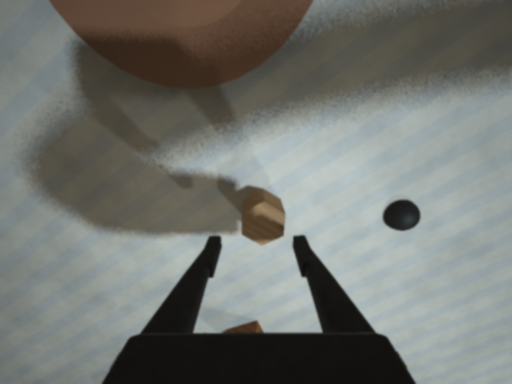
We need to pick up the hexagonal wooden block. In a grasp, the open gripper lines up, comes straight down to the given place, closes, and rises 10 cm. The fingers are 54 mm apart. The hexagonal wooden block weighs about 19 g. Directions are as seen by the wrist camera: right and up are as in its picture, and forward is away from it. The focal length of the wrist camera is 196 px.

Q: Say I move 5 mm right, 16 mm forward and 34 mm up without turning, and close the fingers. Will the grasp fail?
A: Yes.
